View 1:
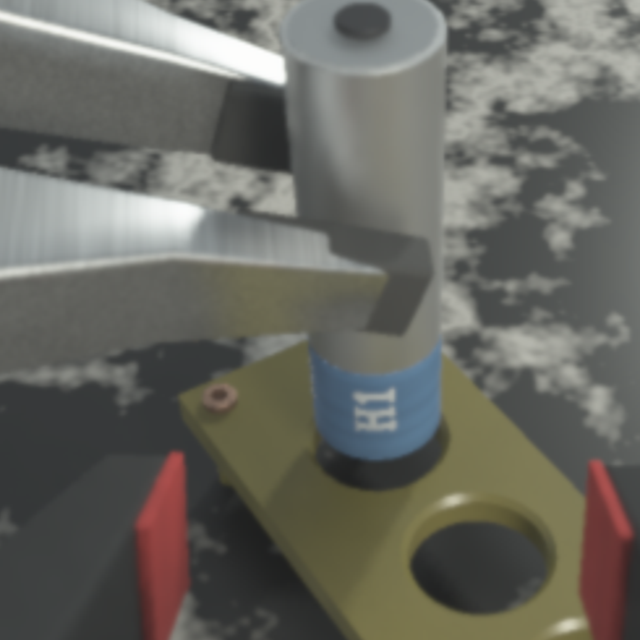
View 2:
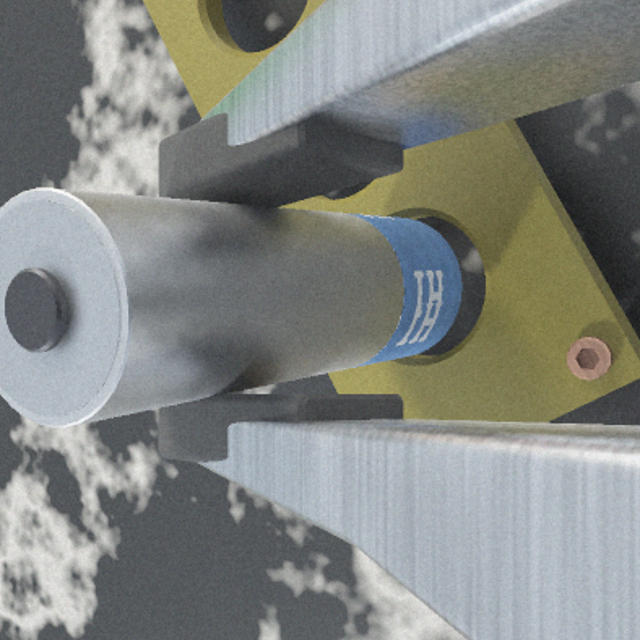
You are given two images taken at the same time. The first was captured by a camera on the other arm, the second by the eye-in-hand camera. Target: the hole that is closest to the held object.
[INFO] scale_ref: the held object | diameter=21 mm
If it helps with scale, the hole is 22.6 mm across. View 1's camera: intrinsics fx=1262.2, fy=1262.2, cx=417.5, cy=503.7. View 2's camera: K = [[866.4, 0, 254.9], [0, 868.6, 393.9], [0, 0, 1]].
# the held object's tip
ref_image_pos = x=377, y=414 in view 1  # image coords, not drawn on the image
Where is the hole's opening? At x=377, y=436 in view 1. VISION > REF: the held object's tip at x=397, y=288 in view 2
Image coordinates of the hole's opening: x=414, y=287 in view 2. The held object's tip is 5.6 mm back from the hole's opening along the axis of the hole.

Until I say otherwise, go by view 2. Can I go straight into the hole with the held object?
Yes. It's lined up and straight, so guide it straight in.
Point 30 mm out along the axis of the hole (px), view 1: x=372, y=303
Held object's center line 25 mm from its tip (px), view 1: x=373, y=300
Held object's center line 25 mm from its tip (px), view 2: x=311, y=293
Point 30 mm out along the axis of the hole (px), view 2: x=314, y=294
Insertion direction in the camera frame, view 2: [0.58, -0.13, 0.81]
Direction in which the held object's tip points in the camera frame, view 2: [0.58, -0.13, 0.81]
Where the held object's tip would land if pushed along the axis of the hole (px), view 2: x=413, y=287
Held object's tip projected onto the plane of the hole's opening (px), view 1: x=378, y=437
